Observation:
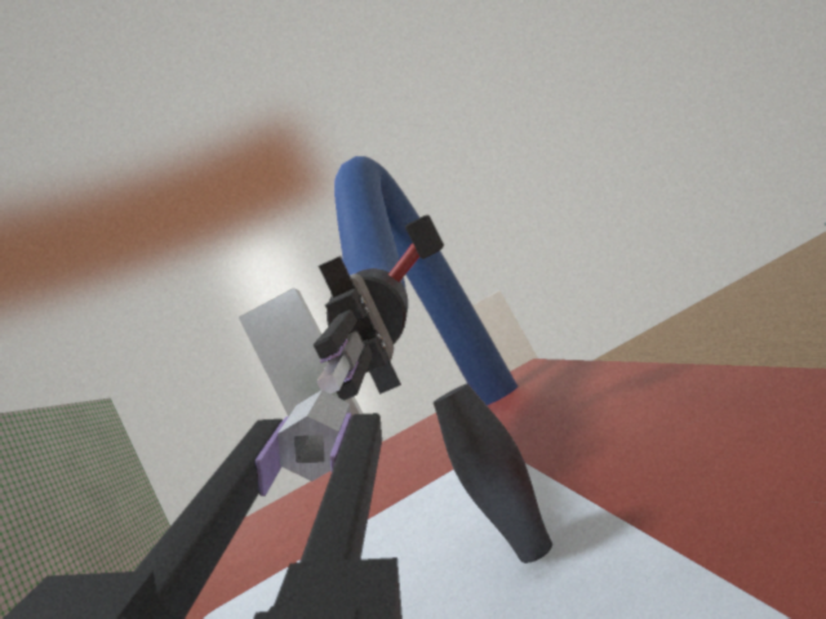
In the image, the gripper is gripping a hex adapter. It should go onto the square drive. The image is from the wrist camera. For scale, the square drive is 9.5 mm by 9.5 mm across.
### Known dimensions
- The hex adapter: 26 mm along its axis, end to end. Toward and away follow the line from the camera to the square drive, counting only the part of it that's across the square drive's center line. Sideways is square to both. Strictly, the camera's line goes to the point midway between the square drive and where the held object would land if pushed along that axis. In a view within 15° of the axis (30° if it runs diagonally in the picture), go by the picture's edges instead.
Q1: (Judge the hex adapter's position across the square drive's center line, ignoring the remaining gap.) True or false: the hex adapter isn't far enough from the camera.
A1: True
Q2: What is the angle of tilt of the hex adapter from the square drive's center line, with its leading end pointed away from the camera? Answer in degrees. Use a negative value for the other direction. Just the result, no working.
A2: 0.0
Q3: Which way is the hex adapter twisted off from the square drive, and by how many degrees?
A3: Clockwise, 22.0°
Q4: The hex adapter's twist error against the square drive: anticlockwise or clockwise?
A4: The twist error is clockwise.
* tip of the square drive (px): (328, 385)
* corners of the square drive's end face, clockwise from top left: (316, 380), (332, 373), (340, 389), (324, 396)
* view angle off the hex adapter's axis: 25.2°
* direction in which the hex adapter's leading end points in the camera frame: [0.01, -0.17, 0.99]
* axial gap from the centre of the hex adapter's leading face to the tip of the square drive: 69 mm
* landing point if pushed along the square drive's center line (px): (350, 366)
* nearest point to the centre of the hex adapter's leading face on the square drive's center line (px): (295, 443)
